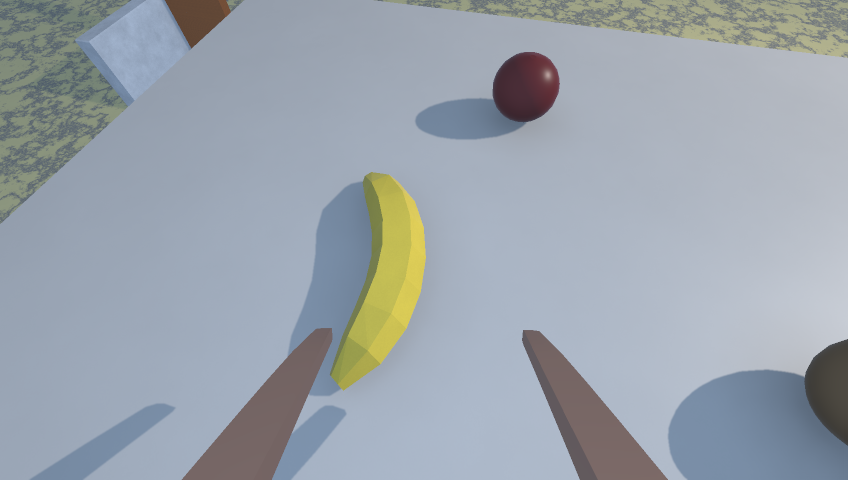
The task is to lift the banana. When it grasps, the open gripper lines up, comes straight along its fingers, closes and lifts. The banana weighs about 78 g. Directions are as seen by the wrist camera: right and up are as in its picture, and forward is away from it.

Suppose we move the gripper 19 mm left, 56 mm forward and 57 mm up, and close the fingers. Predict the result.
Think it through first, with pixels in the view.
Open fingertips: [323, 209] and [462, 210]
Their height above the table: 40 mm
Way in: clear.
Between the pads: nothing. They close 11 mm to the side of it.
Answer: The fingers miss it, and close on air.

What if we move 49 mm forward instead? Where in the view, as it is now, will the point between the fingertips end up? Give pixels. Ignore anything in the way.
[426, 311]

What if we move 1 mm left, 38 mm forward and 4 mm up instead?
[424, 308]

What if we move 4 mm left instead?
[416, 334]
